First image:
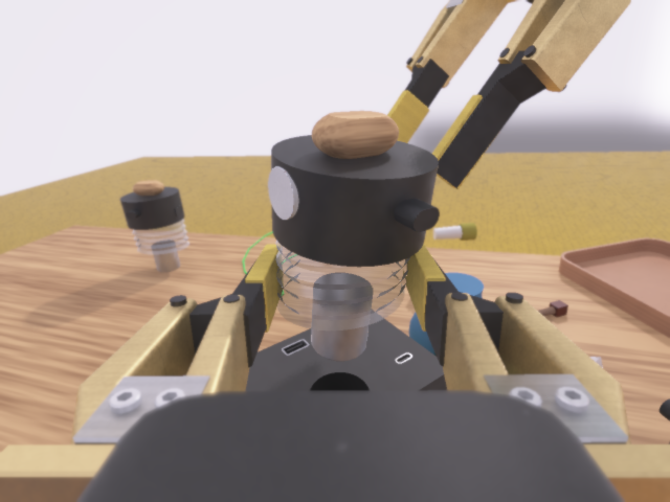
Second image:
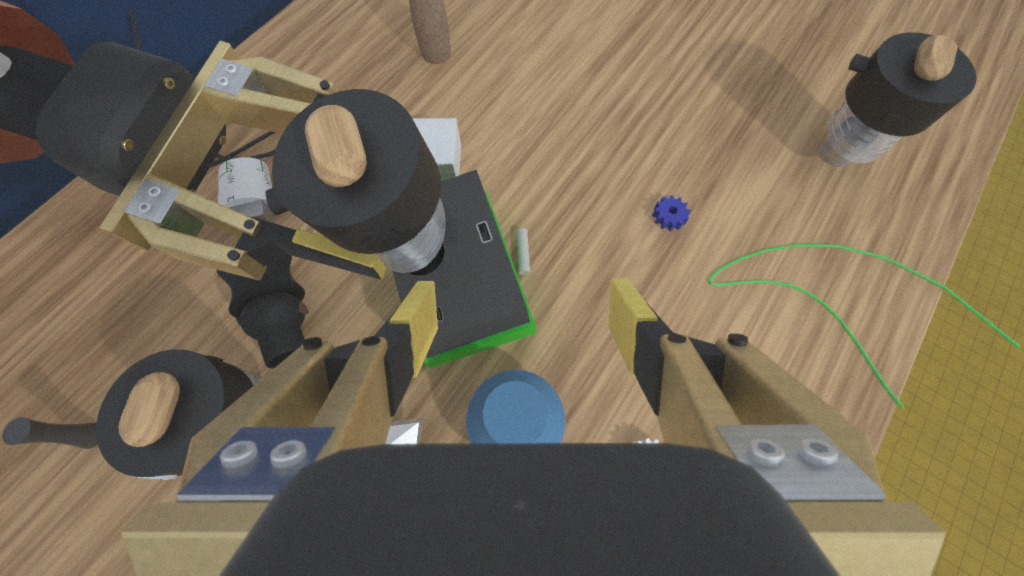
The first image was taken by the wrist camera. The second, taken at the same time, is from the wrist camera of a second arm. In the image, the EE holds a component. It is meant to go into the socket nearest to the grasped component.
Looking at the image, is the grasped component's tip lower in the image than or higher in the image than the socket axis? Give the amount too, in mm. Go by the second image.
lower, 1.9 mm
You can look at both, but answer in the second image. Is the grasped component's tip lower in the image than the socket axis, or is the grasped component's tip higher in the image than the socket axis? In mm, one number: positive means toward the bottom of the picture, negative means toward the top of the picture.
1.9
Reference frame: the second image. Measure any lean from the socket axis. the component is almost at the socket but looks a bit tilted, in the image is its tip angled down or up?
its tip is angled up.
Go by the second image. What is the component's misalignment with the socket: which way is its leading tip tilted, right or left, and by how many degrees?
Right, 2 degrees
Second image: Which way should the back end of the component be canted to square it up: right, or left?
It should be canted right.
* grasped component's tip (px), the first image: [338, 342]
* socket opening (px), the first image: [339, 394]
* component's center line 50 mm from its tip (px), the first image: [347, 243]
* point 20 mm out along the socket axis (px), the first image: [338, 361]
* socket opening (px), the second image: [421, 253]
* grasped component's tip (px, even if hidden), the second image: [418, 238]
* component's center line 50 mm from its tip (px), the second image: [382, 197]
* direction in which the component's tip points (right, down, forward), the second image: [0.13, 0.26, 0.96]
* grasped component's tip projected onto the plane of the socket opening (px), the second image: [430, 256]
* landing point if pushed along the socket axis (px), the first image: [339, 384]
